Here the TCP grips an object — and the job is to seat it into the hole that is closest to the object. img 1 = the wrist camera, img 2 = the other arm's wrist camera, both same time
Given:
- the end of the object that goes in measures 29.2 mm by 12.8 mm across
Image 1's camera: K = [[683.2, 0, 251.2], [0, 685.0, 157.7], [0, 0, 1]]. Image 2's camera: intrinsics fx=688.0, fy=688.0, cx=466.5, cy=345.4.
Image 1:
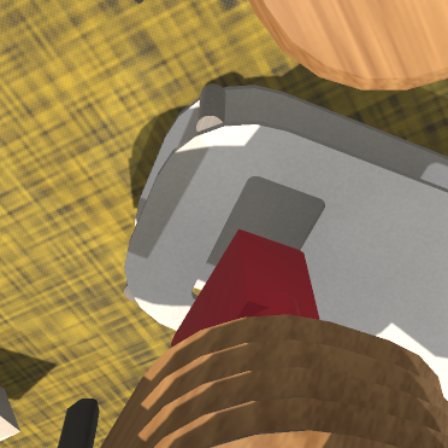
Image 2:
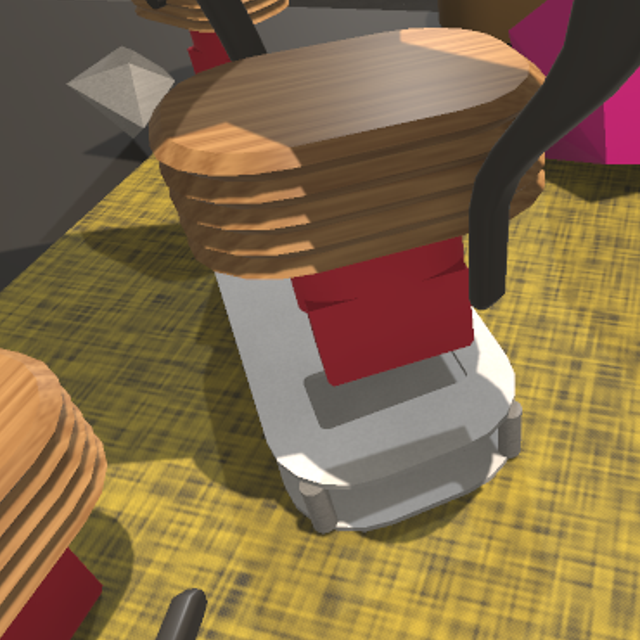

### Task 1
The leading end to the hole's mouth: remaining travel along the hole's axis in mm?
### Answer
11.4 mm
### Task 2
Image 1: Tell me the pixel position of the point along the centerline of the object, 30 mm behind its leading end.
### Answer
(248, 437)
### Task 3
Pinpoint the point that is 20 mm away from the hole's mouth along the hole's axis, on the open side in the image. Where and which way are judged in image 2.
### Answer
(372, 308)
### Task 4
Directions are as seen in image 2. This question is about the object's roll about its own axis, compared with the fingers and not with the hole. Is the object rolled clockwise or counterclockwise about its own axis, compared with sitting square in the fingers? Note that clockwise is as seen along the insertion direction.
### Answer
clockwise
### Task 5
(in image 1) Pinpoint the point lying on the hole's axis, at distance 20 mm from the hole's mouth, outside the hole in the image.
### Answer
(257, 324)
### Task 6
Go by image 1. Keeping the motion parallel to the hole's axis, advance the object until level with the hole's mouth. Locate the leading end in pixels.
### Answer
(235, 255)
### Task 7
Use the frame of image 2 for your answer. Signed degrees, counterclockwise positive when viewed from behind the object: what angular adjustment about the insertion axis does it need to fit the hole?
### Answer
+4
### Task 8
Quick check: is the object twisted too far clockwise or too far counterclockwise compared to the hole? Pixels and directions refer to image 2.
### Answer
clockwise
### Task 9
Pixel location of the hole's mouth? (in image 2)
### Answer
(385, 378)
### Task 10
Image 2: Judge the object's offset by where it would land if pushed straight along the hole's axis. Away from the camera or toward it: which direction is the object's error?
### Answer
Toward the camera.
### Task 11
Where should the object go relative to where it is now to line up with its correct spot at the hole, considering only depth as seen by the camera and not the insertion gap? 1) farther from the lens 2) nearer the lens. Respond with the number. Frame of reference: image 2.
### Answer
1
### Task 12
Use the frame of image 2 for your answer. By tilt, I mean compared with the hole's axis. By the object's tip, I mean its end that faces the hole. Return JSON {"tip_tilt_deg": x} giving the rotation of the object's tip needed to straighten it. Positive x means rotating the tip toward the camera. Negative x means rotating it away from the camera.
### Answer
{"tip_tilt_deg": -5}
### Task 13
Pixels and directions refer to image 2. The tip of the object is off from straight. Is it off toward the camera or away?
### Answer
toward
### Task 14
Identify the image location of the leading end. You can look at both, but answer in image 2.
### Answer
(395, 346)
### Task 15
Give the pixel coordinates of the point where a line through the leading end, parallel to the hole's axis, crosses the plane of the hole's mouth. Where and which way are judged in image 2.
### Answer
(401, 384)
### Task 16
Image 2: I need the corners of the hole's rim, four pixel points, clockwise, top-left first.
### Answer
(301, 378), (440, 330), (470, 378), (321, 431)
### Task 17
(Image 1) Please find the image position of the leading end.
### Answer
(234, 294)
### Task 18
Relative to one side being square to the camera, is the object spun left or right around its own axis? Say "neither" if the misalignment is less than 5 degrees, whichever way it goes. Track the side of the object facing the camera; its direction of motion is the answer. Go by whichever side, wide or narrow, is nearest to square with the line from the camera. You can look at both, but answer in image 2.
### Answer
right
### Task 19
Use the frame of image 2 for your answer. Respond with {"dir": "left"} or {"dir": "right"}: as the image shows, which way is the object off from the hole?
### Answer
{"dir": "right"}
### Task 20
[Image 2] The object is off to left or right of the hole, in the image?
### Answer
Right
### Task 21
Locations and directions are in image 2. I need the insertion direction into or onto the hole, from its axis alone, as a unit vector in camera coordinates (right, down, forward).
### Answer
[0.04, 0.70, 0.71]
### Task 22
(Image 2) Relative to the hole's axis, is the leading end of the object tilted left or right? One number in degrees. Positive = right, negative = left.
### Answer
+1
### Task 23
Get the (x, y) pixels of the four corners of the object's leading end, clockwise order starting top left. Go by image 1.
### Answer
(238, 228), (299, 249), (231, 352), (173, 335)
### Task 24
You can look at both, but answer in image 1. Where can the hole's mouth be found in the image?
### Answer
(255, 251)
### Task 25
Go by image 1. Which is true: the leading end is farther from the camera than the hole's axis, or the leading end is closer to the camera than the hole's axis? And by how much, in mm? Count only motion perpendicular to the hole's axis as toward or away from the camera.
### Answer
farther, 0.9 mm
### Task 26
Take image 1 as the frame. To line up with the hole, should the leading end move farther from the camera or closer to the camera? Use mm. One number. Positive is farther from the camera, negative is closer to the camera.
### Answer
-0.9
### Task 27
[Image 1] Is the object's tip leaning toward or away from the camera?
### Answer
It's leaning toward the camera.
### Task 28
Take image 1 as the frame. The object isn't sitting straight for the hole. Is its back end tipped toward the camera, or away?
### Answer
Away
